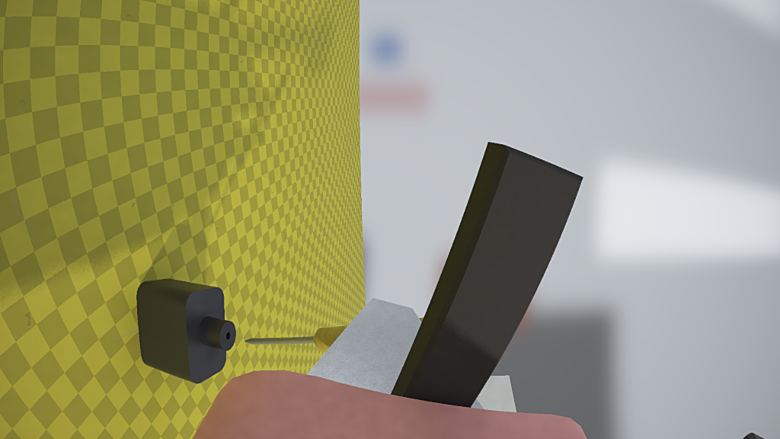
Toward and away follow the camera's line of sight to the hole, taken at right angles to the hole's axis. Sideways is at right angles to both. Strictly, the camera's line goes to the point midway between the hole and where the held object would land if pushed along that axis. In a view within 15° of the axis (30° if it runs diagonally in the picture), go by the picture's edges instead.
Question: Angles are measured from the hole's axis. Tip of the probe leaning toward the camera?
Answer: No

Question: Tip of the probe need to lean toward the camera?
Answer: Yes

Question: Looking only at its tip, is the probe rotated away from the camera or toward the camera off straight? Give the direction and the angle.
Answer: Away from the camera, 15°

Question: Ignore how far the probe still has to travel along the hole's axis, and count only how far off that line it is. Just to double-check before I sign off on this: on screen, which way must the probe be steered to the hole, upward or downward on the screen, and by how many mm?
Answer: Upward, 0.6 mm

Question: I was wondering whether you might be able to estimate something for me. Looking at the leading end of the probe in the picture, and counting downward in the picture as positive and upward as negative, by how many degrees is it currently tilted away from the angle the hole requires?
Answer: +8°
